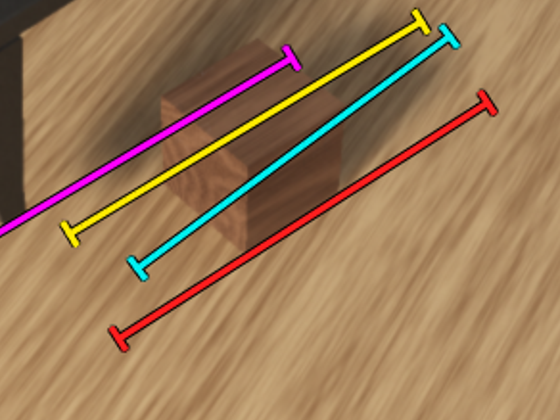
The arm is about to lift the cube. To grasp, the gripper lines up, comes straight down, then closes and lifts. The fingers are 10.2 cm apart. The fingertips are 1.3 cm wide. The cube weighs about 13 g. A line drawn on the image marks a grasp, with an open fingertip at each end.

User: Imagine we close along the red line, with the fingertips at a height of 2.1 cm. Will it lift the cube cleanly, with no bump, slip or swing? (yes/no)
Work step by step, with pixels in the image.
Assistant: Open fingertips: [118, 338] and [487, 102]
Way in: clear.
Between the pads: nothing. They close 0.7 cm to the side of it.
Answer: no
